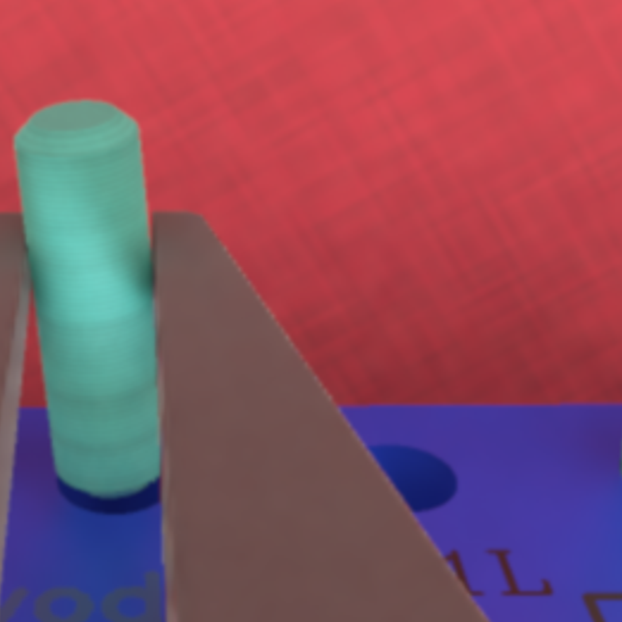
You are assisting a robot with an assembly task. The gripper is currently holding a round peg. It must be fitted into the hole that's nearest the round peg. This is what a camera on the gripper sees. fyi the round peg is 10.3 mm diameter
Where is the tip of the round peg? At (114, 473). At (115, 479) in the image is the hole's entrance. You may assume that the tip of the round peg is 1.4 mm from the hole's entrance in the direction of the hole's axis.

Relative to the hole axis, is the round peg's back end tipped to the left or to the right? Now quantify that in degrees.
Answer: Left, 5°
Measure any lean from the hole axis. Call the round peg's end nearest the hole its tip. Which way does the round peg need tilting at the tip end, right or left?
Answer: Left
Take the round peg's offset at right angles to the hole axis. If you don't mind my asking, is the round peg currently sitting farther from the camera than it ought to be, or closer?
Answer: closer
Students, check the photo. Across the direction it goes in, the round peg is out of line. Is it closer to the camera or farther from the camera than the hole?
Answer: Closer
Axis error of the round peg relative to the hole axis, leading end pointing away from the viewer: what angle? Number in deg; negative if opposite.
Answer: -1
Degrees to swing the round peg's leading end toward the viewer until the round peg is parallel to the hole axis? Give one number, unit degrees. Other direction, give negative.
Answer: -1
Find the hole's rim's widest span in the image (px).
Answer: 117 px
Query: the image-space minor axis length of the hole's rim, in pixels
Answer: 68 px
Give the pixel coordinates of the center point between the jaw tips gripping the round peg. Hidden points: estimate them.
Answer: (92, 228)
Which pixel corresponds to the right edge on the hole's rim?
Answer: (173, 478)
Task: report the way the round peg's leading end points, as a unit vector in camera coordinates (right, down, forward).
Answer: [0.09, 0.94, 0.32]
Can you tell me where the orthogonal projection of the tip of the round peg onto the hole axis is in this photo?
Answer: (115, 466)
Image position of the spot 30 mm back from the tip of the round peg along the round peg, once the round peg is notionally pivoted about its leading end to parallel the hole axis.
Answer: (112, 162)
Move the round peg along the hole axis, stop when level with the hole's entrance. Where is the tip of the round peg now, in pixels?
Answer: (115, 486)
